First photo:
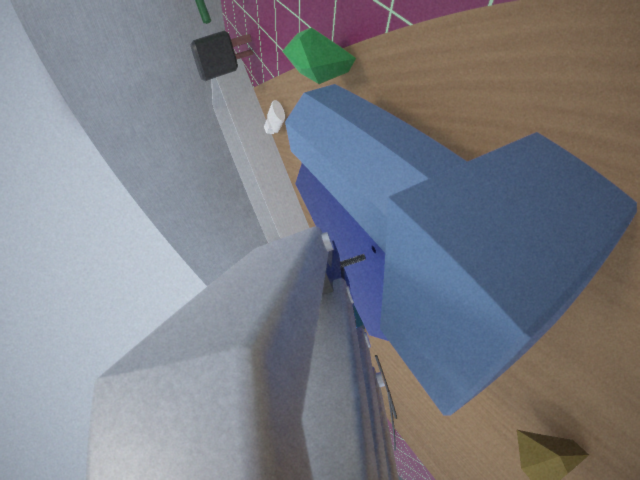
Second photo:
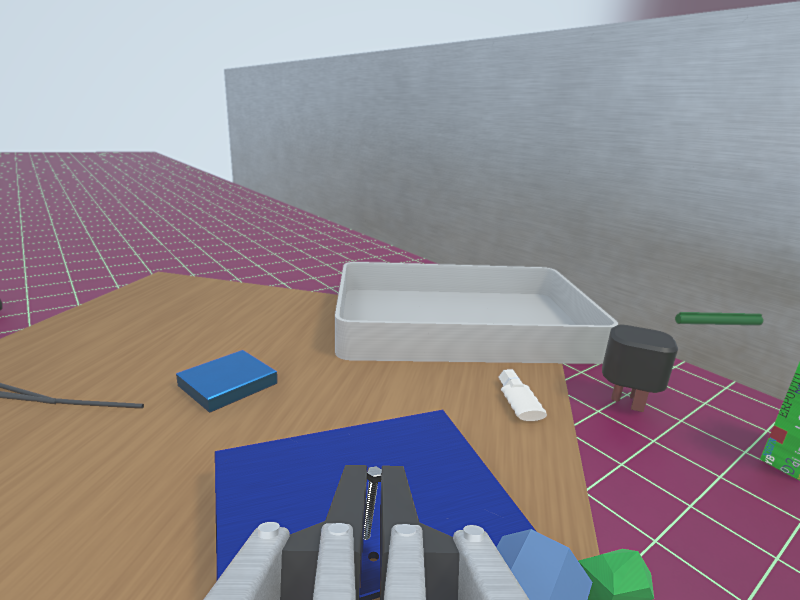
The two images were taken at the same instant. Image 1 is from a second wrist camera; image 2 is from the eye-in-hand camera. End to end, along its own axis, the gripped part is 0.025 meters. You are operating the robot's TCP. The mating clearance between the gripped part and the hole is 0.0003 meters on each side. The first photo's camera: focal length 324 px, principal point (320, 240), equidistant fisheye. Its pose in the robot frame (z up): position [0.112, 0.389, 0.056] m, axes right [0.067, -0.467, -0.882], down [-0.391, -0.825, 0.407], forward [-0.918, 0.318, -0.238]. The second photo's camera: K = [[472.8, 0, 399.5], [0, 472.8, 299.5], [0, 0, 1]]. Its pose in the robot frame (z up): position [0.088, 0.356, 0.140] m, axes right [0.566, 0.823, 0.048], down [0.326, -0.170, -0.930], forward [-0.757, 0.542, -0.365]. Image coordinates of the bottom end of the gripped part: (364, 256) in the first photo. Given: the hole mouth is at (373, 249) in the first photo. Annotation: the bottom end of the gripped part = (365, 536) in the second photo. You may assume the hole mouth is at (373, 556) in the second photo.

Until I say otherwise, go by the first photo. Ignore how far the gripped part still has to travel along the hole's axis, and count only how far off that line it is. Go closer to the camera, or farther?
Closer.
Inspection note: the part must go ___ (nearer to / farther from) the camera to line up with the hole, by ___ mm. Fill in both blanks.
Nearer to, 5.7 mm
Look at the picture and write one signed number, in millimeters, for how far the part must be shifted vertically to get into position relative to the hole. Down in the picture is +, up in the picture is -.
-0.9 mm
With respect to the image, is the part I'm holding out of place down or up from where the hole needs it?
down
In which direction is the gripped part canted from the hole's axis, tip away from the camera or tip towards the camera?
Towards
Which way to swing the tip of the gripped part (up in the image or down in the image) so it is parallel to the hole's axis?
Up
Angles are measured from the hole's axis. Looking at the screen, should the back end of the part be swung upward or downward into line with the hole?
downward
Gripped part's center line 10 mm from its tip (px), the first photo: (342, 264)
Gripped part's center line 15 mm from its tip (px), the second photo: (371, 497)
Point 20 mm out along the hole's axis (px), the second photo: (375, 508)
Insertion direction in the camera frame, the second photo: [-0.05, 0.93, 0.36]
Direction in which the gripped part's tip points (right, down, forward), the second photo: [-0.14, 0.96, 0.24]
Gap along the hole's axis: 2.7 mm
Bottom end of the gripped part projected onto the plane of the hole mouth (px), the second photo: (365, 542)
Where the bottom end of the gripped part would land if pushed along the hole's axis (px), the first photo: (370, 253)
